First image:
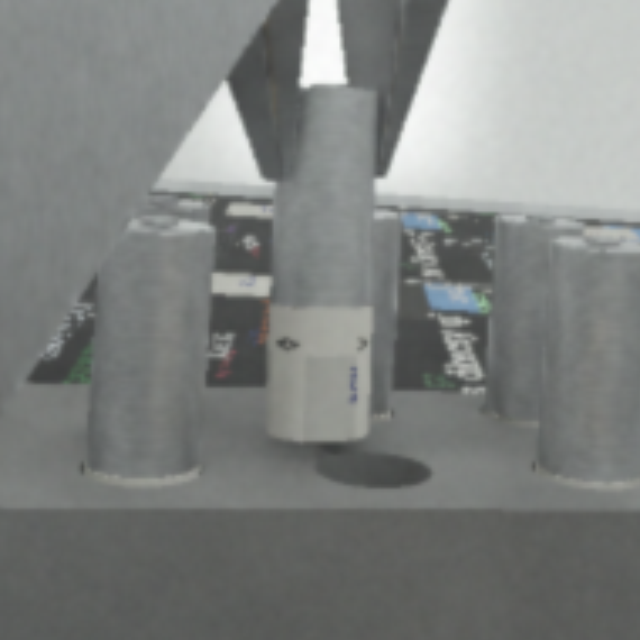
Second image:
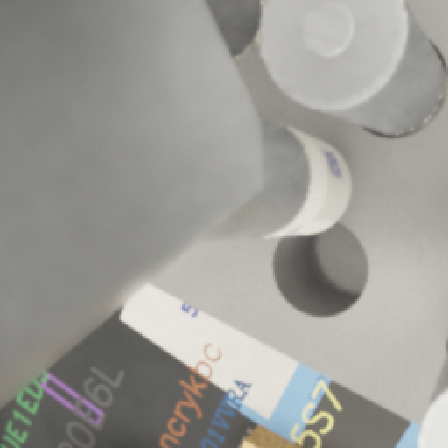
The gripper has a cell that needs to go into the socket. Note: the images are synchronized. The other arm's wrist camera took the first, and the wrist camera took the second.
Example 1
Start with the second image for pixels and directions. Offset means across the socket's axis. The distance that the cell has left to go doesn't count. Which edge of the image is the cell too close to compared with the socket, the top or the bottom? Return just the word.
top
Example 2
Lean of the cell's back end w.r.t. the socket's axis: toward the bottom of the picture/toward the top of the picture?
up
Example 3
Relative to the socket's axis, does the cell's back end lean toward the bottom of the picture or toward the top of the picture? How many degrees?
up, 3.8°
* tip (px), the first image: (316, 432)
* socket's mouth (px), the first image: (373, 469)
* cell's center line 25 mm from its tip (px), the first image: (320, 308)
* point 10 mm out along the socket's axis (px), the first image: (376, 417)
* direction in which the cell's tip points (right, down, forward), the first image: [-0.03, 1.00, -0.09]
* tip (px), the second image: (305, 186)
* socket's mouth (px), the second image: (319, 268)
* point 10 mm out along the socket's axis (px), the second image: (303, 275)
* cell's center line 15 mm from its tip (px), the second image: (278, 181)
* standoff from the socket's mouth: 2.4 mm
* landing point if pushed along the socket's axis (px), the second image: (309, 186)
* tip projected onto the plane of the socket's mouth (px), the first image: (316, 444)
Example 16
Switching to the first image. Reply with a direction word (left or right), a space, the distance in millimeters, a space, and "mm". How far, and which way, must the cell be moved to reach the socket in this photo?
right 11.5 mm
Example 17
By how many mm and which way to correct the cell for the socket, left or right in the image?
11.5 mm right
